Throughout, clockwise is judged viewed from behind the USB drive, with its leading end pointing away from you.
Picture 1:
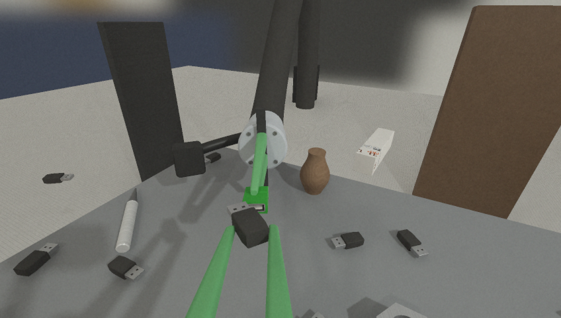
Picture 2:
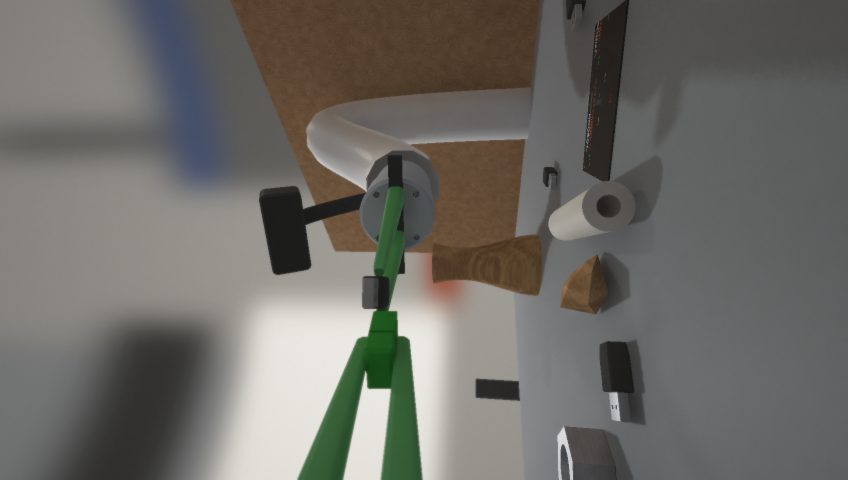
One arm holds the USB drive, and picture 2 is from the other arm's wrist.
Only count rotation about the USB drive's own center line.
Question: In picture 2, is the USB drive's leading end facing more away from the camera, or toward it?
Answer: toward
